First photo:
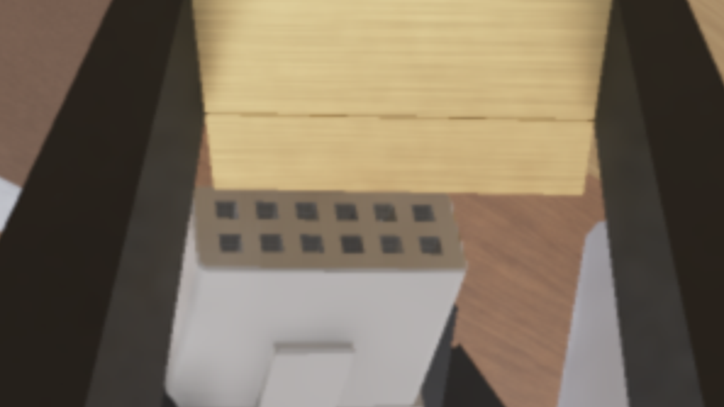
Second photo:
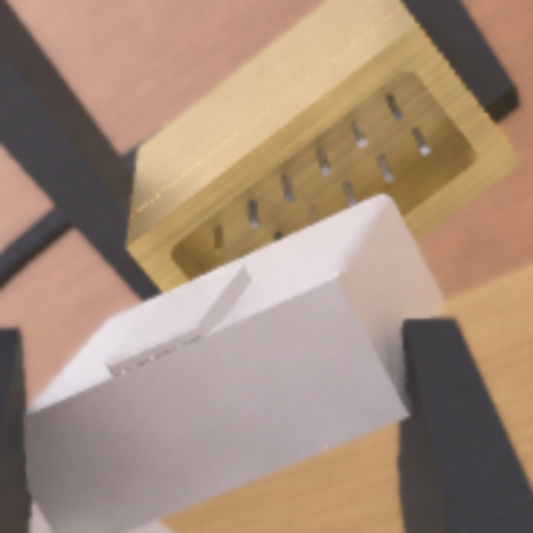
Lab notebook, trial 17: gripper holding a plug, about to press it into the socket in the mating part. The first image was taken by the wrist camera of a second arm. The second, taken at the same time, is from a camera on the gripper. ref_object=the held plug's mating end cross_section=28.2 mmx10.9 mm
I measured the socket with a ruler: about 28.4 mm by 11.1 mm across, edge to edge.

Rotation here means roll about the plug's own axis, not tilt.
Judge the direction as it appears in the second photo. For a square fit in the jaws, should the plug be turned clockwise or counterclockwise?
clockwise

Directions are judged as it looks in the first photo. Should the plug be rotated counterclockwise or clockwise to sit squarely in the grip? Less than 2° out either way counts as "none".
counterclockwise

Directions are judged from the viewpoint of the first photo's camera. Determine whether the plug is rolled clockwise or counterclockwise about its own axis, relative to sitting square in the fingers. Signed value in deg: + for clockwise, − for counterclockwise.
28

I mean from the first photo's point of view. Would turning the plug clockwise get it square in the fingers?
no
